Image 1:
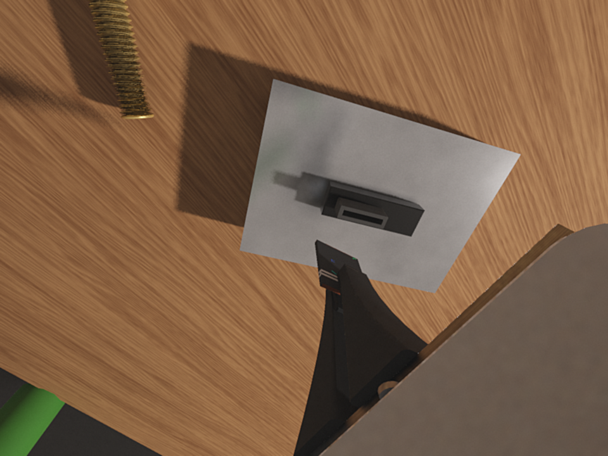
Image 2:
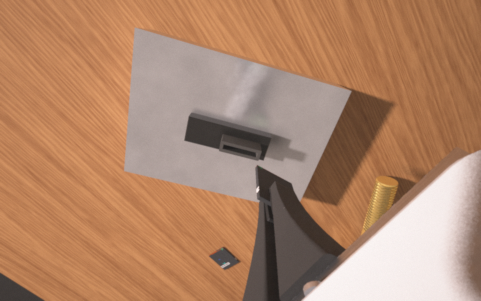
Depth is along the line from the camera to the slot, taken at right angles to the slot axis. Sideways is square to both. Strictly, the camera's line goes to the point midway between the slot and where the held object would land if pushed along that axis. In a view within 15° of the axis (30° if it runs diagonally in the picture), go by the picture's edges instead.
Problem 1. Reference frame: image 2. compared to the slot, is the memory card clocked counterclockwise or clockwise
clockwise
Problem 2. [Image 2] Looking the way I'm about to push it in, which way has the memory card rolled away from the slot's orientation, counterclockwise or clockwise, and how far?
Clockwise, 15°.
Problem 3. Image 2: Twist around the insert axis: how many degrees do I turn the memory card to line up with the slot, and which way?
15°, counterclockwise
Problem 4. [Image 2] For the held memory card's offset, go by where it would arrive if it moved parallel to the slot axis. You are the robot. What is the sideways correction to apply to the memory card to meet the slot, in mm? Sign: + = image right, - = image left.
-20.2 mm
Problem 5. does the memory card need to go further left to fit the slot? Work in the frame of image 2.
yes
